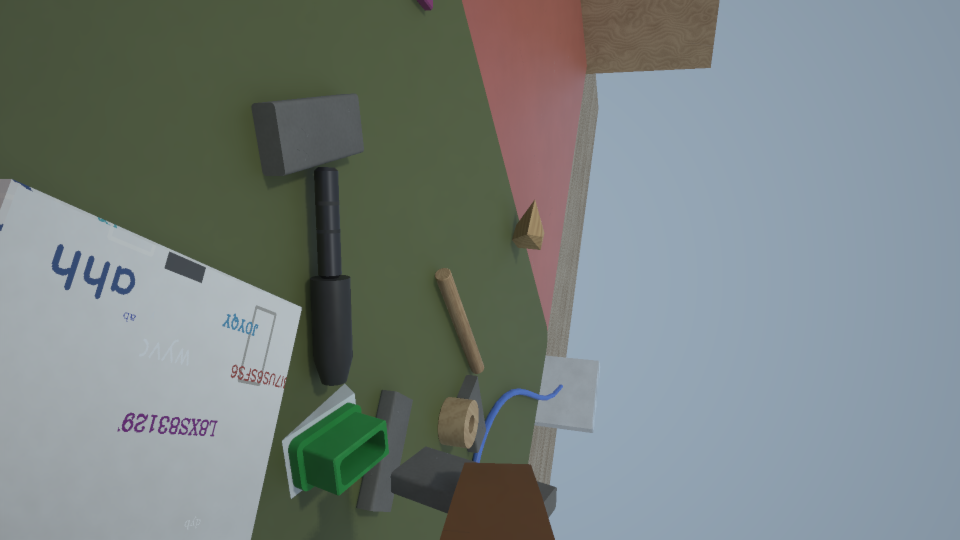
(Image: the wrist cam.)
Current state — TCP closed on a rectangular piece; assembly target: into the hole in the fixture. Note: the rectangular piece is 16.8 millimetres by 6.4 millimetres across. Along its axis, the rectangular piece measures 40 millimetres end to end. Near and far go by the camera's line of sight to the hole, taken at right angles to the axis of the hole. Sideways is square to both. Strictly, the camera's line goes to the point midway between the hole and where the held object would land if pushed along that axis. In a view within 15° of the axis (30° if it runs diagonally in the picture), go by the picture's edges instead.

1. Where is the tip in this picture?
(409, 468)

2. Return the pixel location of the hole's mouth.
(363, 456)

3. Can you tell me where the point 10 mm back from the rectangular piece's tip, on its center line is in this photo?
(440, 479)

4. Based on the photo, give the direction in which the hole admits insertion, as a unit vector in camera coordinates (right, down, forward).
[-0.86, -0.12, 0.49]

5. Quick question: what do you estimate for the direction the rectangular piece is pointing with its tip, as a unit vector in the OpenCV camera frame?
[-0.87, -0.12, 0.49]

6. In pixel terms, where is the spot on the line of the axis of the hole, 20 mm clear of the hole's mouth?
(423, 477)

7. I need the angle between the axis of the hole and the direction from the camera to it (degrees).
54.7 degrees

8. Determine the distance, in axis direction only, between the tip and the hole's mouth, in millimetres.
12 mm

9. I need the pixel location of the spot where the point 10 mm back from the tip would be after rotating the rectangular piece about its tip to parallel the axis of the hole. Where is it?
(440, 479)

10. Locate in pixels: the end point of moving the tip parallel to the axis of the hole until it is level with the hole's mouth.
(376, 457)

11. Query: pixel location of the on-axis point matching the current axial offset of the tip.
(397, 468)

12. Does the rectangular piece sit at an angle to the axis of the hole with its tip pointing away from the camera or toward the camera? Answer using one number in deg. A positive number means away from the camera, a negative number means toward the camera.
-0.1

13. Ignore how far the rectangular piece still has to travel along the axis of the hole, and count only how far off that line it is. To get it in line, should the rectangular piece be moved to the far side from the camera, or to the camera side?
To the camera side, 6 mm.

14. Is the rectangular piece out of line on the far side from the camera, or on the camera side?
On the far side from the camera, 6 mm.

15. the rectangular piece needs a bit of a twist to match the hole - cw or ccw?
ccw
